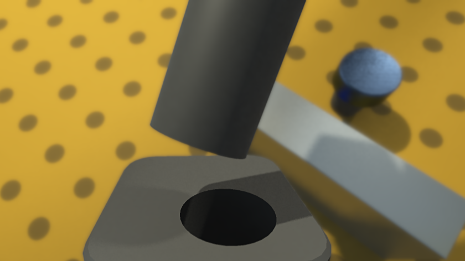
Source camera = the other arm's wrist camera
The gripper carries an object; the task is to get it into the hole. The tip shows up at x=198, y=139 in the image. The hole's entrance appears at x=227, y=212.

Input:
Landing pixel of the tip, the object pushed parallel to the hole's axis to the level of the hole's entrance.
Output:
x=198, y=207

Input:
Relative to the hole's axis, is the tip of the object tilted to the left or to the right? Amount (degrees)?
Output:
Left, 18 deg

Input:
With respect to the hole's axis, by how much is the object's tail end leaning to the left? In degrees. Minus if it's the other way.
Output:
-18

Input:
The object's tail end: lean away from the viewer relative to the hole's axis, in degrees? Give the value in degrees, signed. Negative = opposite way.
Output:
12

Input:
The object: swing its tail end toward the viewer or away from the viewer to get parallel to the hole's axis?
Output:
Toward

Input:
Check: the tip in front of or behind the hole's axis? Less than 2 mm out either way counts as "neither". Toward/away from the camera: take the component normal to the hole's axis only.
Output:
neither

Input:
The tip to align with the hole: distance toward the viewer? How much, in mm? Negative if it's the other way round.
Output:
1

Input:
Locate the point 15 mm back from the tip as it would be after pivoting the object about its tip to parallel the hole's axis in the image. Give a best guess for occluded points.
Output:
x=198, y=28

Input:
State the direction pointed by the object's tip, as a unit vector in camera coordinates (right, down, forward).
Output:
[-0.33, 0.93, 0.17]

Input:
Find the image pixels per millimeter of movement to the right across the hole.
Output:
6.3

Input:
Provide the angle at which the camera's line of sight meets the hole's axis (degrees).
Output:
55 deg

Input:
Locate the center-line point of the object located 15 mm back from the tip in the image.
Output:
x=233, y=38
